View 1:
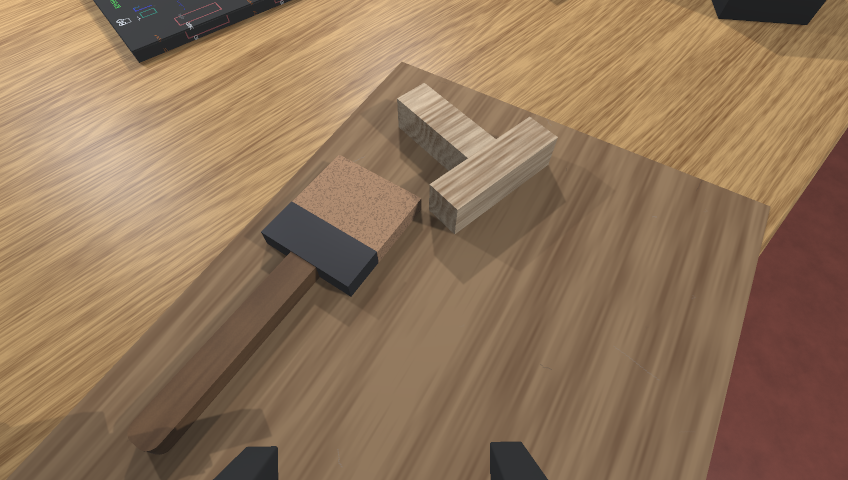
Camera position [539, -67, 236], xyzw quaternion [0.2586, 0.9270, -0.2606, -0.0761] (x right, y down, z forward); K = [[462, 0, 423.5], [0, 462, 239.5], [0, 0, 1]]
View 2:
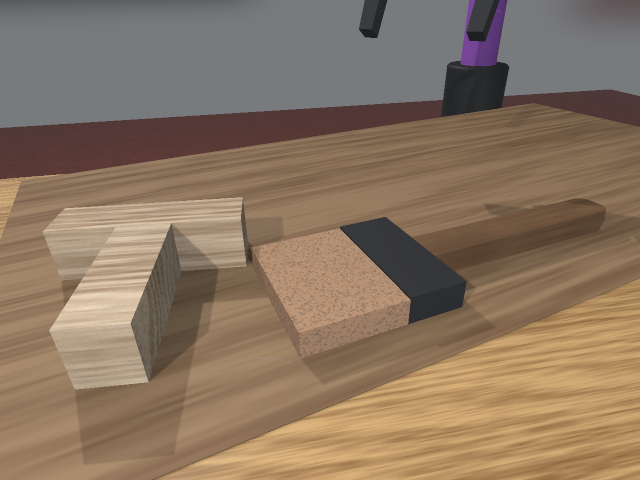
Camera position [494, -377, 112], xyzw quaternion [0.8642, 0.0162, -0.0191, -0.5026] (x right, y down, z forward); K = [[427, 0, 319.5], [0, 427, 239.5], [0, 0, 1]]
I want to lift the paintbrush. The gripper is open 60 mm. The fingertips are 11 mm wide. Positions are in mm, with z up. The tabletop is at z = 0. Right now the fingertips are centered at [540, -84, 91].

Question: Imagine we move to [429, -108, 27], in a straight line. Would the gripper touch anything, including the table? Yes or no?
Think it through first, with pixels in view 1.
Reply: Path of the gripper's tip: [384, 464] to [568, 304]
Height above the table: 91 mm to 27 mm
Nothing is in the way.
Answer: No

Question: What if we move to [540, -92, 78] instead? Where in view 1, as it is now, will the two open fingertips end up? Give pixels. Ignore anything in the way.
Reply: [280, 449] and [471, 445]
